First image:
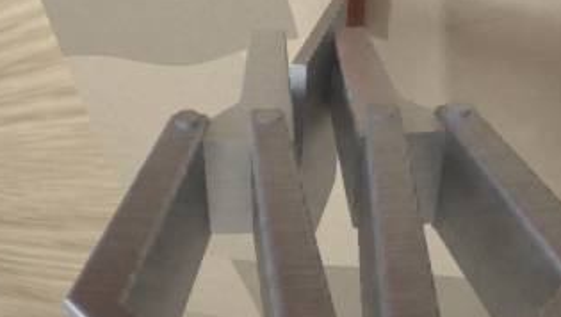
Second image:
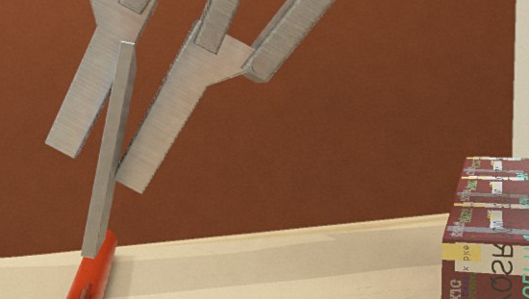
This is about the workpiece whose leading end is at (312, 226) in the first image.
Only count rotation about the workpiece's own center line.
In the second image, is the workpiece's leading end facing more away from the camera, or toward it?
toward

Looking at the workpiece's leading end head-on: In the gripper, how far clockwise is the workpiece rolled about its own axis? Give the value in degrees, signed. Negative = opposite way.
-17
